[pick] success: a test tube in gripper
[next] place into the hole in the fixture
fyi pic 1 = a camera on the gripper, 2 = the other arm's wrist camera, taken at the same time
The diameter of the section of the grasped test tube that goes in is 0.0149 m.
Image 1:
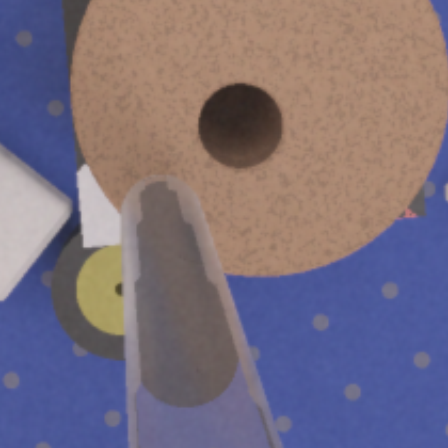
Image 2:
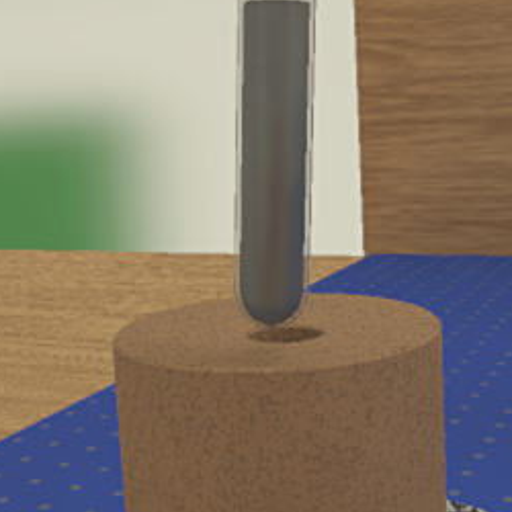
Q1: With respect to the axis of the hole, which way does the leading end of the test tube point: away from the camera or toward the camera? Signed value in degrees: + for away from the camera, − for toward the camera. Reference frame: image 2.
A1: -1

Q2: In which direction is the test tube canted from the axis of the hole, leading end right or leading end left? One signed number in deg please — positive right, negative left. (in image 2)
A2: -4

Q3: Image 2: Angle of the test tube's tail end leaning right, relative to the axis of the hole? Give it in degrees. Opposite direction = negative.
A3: 4

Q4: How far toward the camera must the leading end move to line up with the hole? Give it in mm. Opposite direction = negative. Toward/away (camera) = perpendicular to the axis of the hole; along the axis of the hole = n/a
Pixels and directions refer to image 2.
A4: -20.8

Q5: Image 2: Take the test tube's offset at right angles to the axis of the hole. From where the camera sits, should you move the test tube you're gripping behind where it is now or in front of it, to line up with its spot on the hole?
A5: Behind
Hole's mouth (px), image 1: (240, 126)
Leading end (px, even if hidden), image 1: (159, 205)
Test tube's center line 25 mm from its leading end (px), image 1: (167, 250)
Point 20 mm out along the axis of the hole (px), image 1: (250, 145)
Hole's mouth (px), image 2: (285, 332)
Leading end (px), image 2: (270, 327)
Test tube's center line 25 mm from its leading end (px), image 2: (273, 202)
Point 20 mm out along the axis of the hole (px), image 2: (280, 243)
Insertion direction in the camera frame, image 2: [0.06, 0.98, 0.16]
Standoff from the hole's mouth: 6.1 mm
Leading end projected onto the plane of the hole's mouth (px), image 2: (272, 357)
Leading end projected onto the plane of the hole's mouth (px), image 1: (159, 197)
